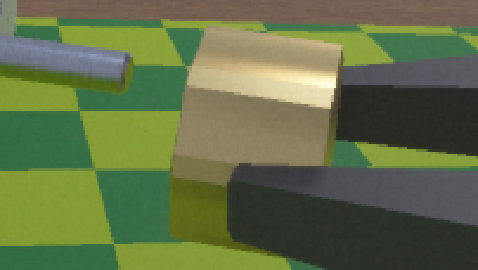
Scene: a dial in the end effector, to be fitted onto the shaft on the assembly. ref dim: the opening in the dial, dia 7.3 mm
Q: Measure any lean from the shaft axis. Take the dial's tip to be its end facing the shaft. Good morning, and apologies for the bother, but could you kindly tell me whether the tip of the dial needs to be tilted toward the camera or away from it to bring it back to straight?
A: Toward
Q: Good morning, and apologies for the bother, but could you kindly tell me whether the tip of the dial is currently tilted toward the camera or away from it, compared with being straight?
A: Away
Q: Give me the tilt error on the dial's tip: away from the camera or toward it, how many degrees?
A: Away from the camera, 2.1°
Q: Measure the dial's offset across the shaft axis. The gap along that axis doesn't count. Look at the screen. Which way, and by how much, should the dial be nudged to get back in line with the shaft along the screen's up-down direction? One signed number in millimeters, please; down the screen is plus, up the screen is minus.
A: -8 mm
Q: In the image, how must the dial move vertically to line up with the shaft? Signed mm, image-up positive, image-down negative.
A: +8 mm
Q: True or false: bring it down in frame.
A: False
